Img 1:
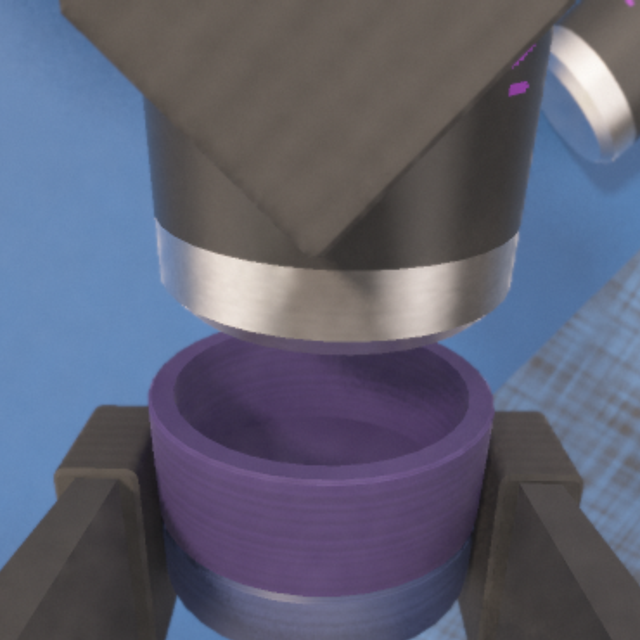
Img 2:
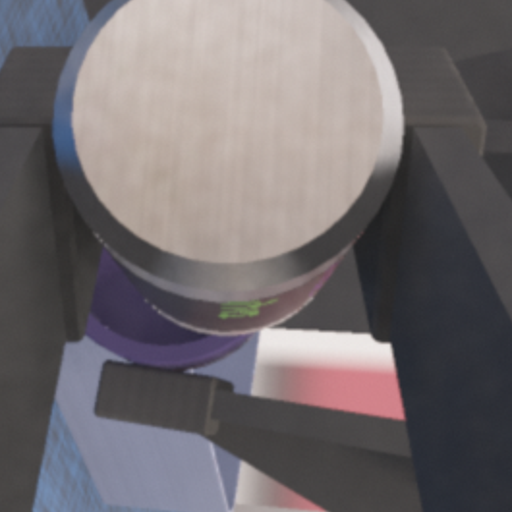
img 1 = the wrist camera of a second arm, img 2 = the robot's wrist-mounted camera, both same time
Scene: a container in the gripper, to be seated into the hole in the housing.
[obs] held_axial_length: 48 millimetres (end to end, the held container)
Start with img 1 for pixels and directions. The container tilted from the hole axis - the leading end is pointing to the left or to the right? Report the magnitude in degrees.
0 degrees
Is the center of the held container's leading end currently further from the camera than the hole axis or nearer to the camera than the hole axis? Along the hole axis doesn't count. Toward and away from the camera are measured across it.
Nearer
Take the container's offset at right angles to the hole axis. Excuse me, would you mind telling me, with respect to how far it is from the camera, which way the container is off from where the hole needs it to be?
Too near the camera
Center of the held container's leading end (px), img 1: (334, 290)
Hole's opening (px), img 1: (321, 385)
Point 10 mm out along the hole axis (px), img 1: (324, 296)
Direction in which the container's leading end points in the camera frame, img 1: [-0.03, 0.80, 0.60]
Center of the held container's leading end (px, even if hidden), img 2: (227, 223)
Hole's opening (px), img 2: (167, 238)
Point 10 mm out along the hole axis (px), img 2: (162, 225)
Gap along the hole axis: 14 mm
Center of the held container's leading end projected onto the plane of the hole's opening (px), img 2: (227, 242)
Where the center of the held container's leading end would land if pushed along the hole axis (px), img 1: (329, 428)
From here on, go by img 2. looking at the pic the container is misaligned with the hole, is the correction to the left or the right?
to the left
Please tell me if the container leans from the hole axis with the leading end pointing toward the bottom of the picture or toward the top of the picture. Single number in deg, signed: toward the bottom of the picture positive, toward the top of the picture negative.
0
